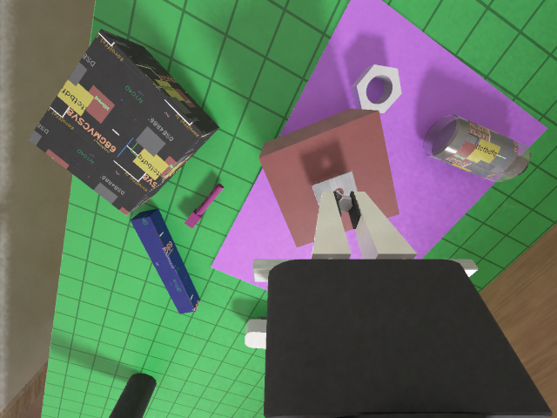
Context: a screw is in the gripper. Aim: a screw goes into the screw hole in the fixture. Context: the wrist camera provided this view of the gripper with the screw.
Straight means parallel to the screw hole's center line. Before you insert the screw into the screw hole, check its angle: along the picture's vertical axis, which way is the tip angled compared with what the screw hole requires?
Down
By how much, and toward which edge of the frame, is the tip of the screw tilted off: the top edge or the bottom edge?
6° toward the bottom edge
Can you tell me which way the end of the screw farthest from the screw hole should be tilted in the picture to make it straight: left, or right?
Right
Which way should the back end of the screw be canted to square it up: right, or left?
It should be canted right.
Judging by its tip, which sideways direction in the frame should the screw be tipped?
Left
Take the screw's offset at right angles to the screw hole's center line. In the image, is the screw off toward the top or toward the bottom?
Top
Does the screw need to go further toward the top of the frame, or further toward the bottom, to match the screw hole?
Further toward the bottom
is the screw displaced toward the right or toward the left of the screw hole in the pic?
toward the left
